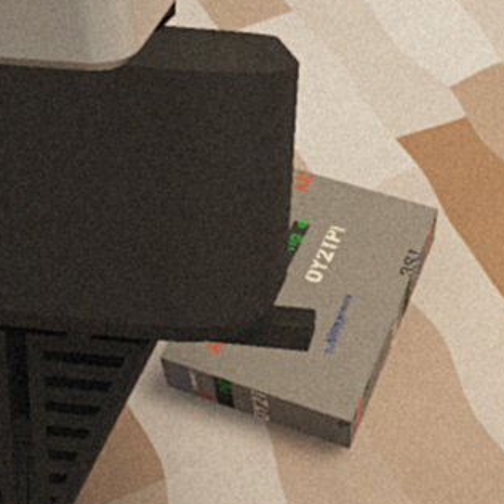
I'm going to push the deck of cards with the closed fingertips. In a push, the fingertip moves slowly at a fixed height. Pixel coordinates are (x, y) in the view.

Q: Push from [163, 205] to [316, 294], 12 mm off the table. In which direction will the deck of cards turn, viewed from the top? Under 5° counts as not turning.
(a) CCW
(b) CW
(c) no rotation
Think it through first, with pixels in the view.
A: In the view, it goes mostly right.
The center of mass is at [308, 293]. Projected to the push's height, it's at [308, 287].
The push's line passes through the center of mass.
Pushing right, through the center of mass, slides it with almost no turn.
Answer: c
